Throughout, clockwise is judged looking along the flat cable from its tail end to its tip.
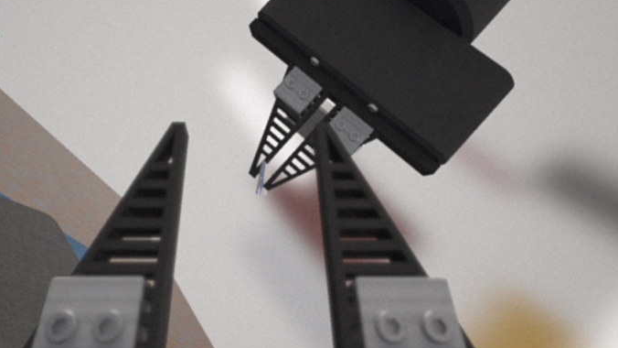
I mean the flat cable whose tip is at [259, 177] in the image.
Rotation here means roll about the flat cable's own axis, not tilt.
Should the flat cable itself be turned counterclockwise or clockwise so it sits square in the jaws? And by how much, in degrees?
counterclockwise, 32 degrees
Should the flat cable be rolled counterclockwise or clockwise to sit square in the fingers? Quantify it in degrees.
counterclockwise, 32 degrees
